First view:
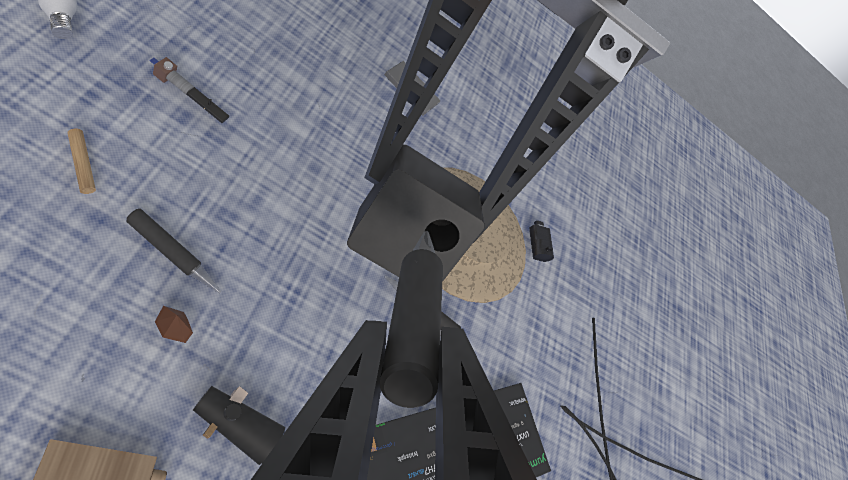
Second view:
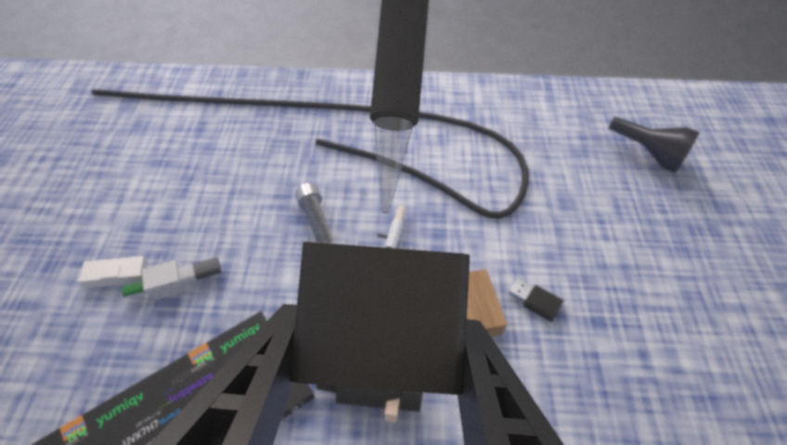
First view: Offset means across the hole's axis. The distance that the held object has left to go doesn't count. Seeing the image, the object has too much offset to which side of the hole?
The left
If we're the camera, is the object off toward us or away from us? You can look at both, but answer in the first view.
toward us
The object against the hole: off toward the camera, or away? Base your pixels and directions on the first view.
toward the camera
